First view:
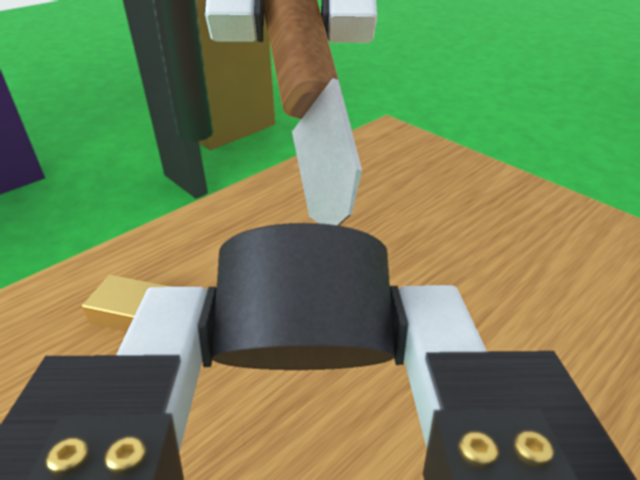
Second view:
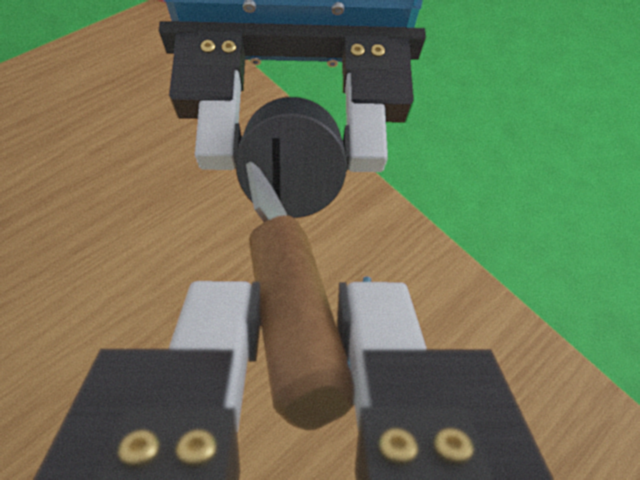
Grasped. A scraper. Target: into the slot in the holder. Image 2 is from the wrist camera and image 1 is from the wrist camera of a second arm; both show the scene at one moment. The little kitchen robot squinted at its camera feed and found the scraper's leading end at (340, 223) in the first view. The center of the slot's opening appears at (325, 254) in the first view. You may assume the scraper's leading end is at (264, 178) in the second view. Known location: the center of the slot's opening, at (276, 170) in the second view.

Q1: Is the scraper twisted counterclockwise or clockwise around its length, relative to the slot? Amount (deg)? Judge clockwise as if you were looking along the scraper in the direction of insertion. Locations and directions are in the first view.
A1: counterclockwise, 29°
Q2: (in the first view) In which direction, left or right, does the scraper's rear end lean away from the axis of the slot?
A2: left
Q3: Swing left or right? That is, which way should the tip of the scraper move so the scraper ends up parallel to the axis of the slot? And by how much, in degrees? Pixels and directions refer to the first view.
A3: left, 10°
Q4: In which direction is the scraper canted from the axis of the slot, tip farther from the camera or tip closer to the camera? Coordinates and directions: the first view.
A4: closer
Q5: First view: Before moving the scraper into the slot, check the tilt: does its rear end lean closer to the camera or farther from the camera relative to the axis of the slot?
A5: farther
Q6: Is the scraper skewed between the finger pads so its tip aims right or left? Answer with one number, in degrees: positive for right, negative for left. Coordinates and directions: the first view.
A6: 10
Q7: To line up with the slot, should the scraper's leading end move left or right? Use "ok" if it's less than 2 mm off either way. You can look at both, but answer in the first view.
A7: left
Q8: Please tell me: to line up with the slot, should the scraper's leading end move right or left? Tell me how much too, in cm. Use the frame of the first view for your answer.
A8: left, 0.37 cm
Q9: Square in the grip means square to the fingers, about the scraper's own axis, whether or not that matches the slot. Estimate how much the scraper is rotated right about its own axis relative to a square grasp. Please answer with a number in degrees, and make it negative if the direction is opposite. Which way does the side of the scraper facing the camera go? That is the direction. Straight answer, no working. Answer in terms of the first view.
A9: 29
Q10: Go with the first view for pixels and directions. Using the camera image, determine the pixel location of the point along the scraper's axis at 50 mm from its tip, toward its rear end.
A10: (304, 68)
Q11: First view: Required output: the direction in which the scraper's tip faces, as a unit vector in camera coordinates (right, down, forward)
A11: [0.18, 0.89, -0.42]
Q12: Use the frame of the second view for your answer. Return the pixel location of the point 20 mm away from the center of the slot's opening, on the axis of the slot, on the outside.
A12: (273, 193)
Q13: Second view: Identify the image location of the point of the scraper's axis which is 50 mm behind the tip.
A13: (285, 267)
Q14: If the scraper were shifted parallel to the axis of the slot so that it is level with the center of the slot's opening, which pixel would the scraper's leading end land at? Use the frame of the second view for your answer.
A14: (265, 169)
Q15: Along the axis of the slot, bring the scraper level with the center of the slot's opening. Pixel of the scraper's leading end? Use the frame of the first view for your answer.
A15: (341, 254)
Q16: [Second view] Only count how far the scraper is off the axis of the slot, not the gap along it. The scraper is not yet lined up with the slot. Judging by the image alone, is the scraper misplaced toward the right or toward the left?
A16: Toward the left
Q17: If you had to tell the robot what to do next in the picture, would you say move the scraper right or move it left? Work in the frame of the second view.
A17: I'd say move it right.
